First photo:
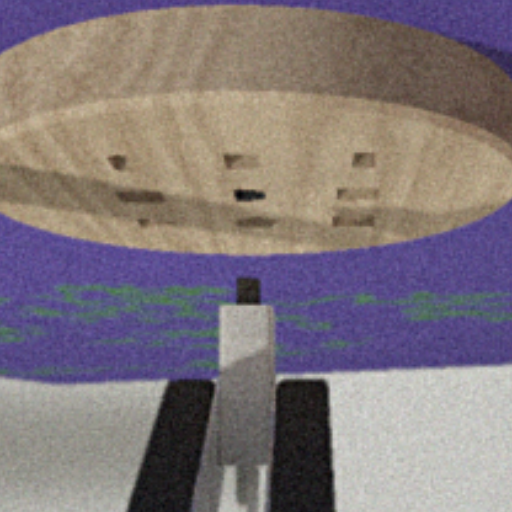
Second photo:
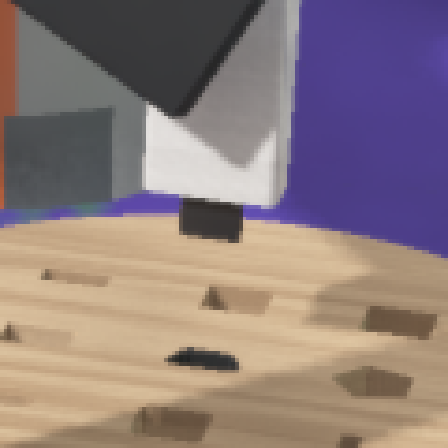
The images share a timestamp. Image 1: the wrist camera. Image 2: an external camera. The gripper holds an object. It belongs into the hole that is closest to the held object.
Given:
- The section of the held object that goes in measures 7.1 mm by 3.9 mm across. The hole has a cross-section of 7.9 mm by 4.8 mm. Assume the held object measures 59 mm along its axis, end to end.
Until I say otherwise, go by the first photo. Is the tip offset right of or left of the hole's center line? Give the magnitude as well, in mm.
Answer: 0.0 mm
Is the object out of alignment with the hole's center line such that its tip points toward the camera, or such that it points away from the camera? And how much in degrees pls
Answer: 0.0°
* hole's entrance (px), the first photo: x=249, y=195
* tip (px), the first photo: x=249, y=280
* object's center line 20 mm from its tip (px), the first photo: x=248, y=402
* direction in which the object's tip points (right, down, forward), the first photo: [-0.01, -0.94, 0.34]
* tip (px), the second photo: x=212, y=233
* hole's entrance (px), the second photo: x=205, y=359
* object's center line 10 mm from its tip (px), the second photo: x=217, y=146
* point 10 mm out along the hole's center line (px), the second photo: x=210, y=275
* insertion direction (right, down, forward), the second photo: [-0.09, 0.84, 0.54]
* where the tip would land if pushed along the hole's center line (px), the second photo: x=205, y=359
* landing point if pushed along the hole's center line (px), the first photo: x=249, y=195
